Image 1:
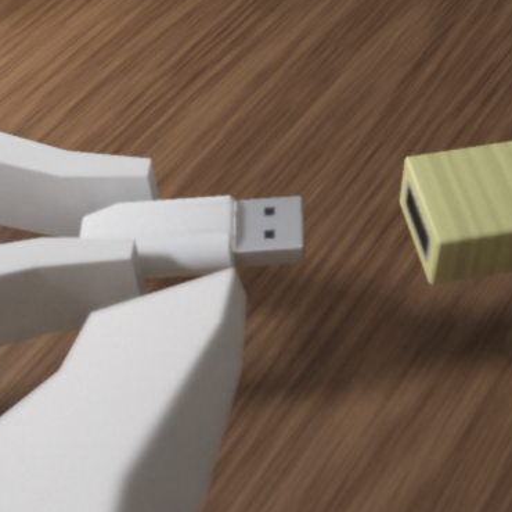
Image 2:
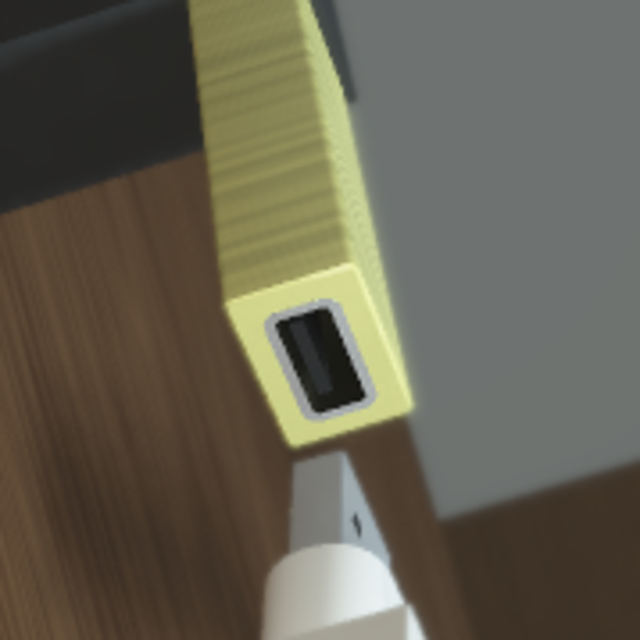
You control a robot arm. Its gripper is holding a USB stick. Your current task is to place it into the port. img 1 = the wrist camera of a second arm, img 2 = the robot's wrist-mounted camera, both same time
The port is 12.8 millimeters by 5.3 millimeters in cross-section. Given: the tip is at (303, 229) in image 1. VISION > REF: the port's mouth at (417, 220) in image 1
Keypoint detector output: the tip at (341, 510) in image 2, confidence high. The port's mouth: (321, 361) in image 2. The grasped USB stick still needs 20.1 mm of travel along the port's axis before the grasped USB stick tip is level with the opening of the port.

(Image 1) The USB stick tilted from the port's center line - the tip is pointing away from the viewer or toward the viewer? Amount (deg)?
Toward, 10°
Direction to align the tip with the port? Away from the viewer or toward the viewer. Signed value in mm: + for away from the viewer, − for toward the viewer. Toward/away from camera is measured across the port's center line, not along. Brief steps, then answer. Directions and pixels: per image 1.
Image 1: tip at (303, 229), port at (417, 220)
Image 2: tip at (341, 510), port at (321, 361)
Let g be the gap along the axis, d the offset away from image 1's camera, and s the offset downward in image 1
s ≈ -1.7 mm
In image 1 it looks 19.8 mm out along the axis: 0.97 g + 0.25 d = 19.8
In image 2 it looks -0.4 mm across the axis (right is positive): -0.88 d - 0.47 s = -0.4
Solving: g = 20.1 mm, d = 1.4 mm
So: -1.4
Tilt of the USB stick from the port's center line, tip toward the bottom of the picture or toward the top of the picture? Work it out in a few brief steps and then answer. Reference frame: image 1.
Tip at (303, 229)
20 mm back along its center line: (190, 236)
If it were straight, that would be at (190, 246)
The difference has a component of 10.4 px toward the top of the picture
At about 5.74 px/mm, that's 10.4 / 5.74 = 1.8 mm
Its rear end leans asin(1.8 / 20) = 5° that way, so its tip points toward the bottom of the picture
So: Down
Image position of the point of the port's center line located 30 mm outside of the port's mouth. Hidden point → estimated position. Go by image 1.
(249, 247)
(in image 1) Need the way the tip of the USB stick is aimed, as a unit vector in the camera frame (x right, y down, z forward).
[1.00, -0.07, -0.06]
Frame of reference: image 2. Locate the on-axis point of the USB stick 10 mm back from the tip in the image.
(340, 592)
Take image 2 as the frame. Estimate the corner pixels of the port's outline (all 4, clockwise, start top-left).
(273, 322), (328, 304), (367, 398), (314, 415)
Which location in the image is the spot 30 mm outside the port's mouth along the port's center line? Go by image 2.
(366, 621)
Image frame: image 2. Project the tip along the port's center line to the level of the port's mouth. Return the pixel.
(313, 344)
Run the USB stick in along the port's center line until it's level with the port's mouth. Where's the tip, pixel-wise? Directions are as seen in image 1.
(413, 211)
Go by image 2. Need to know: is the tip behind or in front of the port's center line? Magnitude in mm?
In front, 2.2 mm
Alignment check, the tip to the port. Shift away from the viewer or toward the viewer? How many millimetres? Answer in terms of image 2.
Away, 2.2 mm
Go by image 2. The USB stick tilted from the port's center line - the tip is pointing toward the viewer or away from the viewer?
Away
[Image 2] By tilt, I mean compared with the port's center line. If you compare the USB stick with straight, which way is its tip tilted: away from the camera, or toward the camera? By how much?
Away from the camera, 10 degrees
